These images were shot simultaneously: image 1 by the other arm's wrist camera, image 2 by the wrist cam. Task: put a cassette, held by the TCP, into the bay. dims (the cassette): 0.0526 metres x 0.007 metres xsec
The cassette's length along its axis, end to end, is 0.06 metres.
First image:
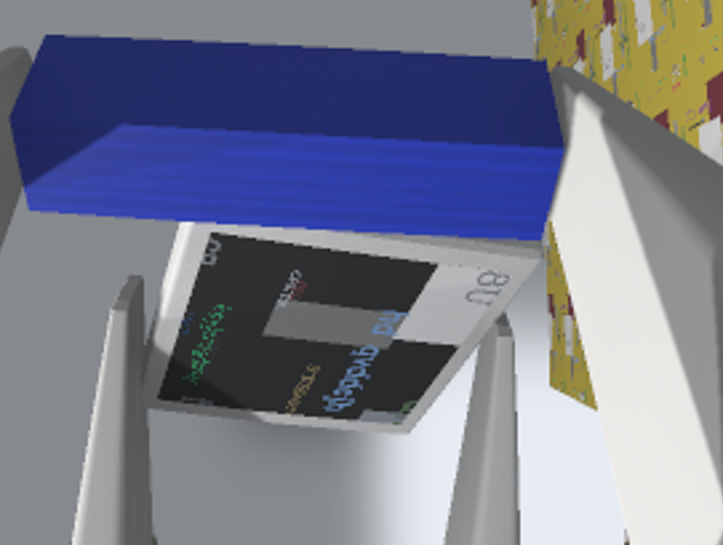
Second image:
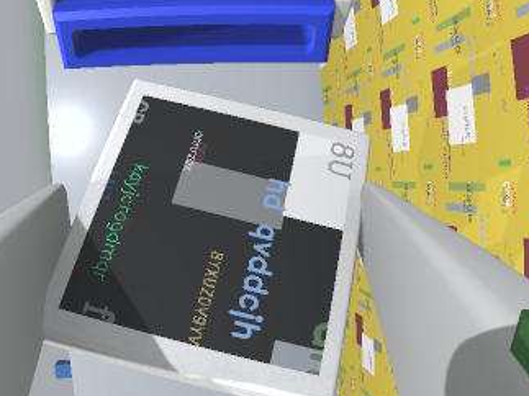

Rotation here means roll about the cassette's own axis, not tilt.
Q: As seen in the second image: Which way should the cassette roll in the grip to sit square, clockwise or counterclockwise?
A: Counterclockwise
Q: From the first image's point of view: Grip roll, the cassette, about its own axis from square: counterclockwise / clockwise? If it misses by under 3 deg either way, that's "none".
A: Counterclockwise
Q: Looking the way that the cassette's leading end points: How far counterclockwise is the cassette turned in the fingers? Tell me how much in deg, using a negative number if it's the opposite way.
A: -5
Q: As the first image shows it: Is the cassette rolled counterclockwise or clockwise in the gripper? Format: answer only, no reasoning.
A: Counterclockwise
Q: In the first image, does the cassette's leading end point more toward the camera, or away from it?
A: Toward
